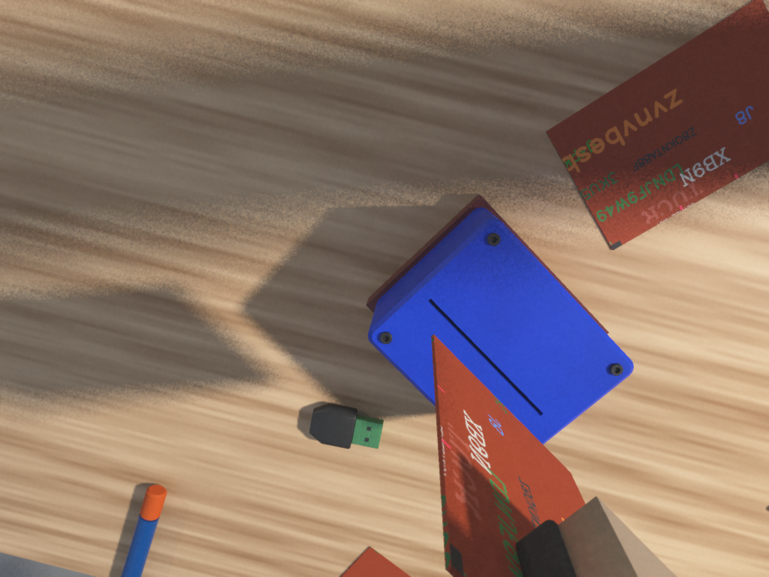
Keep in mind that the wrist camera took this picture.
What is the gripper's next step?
It's lined up and straight, so slide it straight in.
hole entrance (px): (486, 358)
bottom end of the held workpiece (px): (502, 405)
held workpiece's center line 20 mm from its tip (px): (514, 442)
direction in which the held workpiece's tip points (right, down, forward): [0.06, -0.23, 0.97]
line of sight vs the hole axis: 21.2°
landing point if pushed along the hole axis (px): (486, 358)
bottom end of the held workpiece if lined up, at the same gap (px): (501, 405)
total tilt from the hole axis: 0.0°
